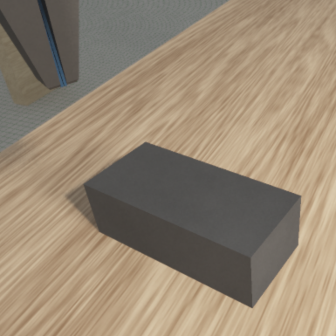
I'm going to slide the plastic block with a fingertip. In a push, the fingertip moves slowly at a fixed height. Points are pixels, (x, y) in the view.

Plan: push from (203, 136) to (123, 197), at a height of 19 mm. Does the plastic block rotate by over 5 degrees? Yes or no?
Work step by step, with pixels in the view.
In the view, it goes mostly left.
The center of mass is at (192, 215).
The push's line passes above the center of mass.
Pushing left, above the center of mass, turns it counterclockwise.
Answer: Yes
